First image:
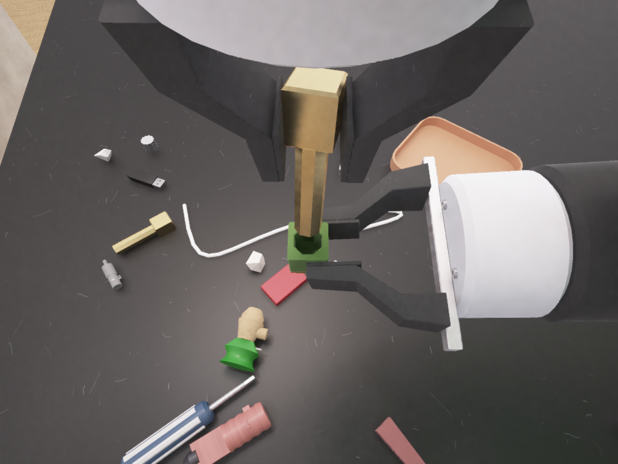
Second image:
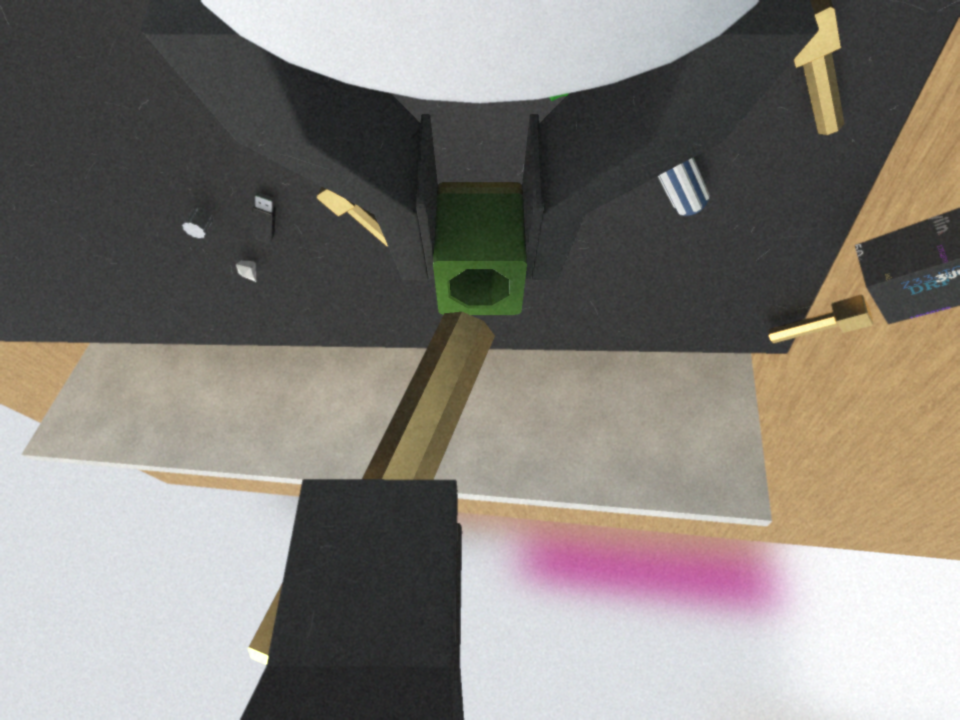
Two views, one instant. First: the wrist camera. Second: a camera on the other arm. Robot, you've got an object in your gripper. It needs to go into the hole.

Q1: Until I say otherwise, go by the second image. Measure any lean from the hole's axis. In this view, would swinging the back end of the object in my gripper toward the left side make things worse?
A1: Yes
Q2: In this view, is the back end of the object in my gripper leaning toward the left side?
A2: Yes
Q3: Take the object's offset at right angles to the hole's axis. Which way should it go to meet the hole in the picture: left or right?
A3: Right
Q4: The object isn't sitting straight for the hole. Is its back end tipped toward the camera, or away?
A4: Toward
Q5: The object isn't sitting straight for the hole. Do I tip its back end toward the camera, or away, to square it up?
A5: Away
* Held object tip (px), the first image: (307, 226)
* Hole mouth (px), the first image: (308, 240)
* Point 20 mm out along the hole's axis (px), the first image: (307, 224)
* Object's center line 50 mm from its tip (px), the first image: (313, 128)
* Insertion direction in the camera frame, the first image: [0.00, 0.38, 0.93]
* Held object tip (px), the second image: (467, 330)
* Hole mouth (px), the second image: (480, 289)
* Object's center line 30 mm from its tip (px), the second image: (409, 455)
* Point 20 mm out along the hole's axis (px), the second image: (480, 368)
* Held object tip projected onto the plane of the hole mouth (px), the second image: (467, 289)
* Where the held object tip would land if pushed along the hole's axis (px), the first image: (308, 235)
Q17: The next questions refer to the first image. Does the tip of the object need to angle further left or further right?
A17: Further right
